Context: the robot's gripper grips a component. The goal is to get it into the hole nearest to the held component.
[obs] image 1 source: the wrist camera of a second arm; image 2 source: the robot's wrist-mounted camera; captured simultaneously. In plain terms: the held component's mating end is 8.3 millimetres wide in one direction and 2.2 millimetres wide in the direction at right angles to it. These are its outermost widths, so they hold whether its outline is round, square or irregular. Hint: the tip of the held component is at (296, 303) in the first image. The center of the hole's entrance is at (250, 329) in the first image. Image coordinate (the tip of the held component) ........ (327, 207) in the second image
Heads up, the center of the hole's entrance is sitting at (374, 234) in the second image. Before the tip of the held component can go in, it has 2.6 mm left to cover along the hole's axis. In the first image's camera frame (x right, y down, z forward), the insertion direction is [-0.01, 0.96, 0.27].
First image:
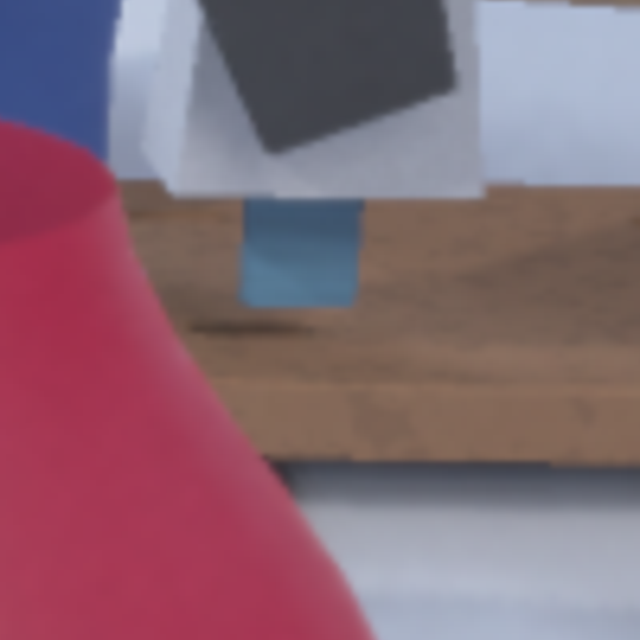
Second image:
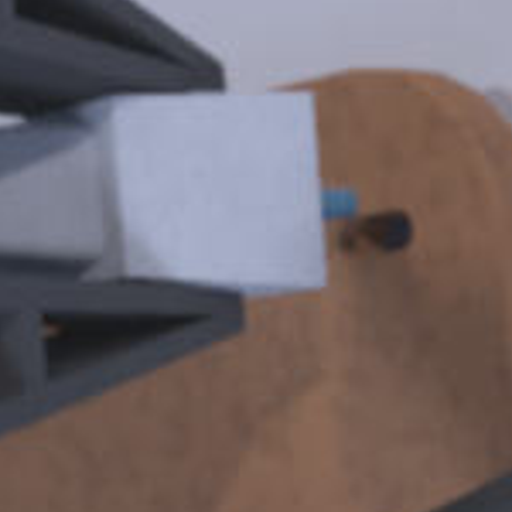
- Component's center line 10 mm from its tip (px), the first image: (306, 165)
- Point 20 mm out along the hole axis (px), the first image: (270, 55)
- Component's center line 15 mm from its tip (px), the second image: (175, 204)
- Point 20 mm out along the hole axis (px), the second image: (171, 232)
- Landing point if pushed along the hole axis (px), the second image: (352, 208)
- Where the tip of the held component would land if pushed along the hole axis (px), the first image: (293, 338)
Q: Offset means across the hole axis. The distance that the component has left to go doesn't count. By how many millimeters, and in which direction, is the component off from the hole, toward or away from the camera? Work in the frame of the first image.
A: 1.8 mm toward the camera
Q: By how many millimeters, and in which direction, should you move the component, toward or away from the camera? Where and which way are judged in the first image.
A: 1.8 mm away from the camera
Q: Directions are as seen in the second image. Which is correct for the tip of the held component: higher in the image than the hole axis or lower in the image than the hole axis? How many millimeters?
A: Higher, 2.1 mm
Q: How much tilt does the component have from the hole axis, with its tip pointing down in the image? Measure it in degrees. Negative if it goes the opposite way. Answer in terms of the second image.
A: 0
